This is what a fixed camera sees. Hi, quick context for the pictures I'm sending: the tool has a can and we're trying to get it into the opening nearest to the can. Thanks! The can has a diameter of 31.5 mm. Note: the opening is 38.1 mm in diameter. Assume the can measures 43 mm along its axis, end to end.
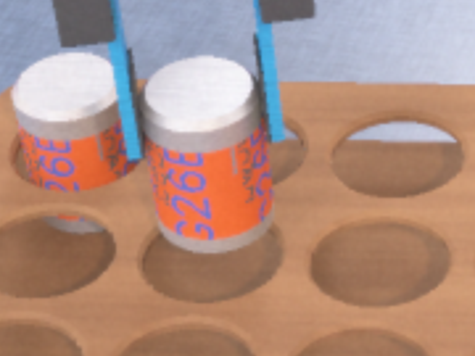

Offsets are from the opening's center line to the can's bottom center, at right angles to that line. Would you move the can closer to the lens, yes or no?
Yes
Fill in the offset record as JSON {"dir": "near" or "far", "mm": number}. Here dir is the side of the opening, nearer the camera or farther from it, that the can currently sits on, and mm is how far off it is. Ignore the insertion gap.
{"dir": "far", "mm": 5.0}
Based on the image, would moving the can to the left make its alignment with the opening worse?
No
